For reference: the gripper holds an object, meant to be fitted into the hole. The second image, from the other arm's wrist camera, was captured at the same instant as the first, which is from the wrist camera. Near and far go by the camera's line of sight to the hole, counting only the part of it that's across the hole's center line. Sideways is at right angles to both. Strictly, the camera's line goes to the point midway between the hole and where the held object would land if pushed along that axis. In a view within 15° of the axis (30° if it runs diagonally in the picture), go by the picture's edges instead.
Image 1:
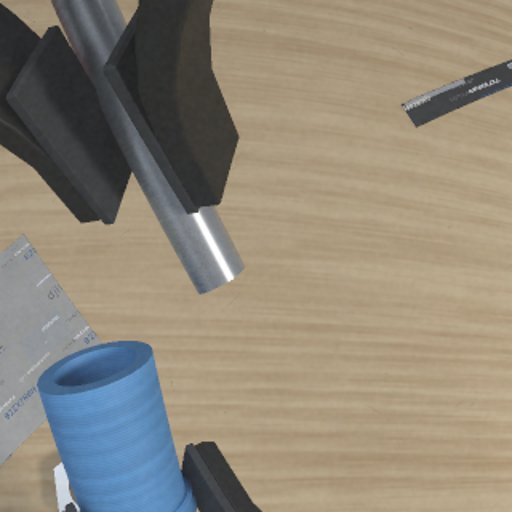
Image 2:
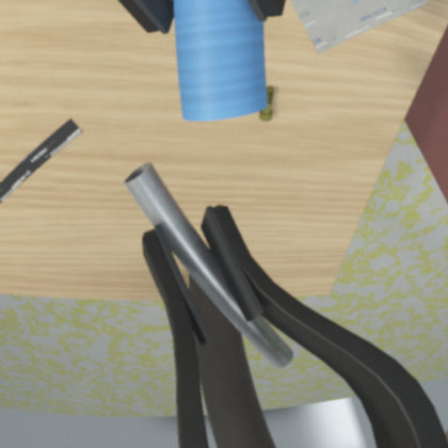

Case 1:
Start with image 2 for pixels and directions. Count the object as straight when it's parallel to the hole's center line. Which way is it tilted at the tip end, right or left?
left
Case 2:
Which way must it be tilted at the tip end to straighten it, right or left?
right
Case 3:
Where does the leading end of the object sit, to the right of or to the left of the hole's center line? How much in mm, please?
Left, 27.0 mm
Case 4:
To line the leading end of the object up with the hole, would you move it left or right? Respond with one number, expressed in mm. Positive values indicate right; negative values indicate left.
27.0
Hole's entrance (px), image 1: (94, 365)
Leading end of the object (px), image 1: (221, 279)
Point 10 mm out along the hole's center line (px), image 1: (82, 315)
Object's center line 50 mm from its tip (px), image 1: (99, 35)
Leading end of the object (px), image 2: (137, 172)
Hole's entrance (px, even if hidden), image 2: (224, 110)
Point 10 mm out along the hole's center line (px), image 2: (229, 145)
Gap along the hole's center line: 12.3 mm
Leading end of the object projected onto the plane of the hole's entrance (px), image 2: (128, 127)
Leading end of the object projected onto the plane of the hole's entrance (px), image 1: (229, 342)
